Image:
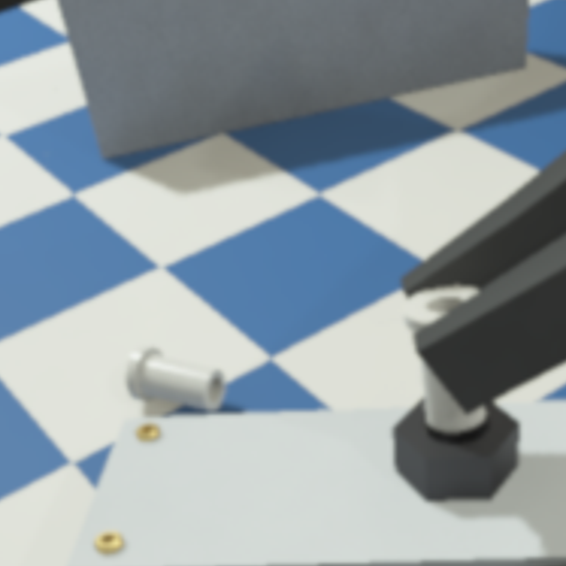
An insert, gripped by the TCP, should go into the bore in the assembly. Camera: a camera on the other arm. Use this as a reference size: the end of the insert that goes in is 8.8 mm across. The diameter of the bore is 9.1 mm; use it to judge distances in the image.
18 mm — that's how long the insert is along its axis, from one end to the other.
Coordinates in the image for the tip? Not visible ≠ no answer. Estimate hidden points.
[455, 415]
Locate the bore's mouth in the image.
[456, 425]
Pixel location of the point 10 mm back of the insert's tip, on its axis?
[450, 356]
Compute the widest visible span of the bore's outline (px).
59 px
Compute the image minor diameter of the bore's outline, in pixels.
33 px
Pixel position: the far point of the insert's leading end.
[456, 401]
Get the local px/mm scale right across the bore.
6.6
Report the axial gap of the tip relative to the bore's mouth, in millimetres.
1.7 mm
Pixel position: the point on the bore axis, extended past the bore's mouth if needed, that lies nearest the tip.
[456, 415]
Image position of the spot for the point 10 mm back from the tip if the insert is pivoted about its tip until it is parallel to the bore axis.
[455, 357]
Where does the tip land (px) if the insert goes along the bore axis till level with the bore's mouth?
[455, 425]
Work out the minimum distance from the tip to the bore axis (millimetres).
0.1 mm
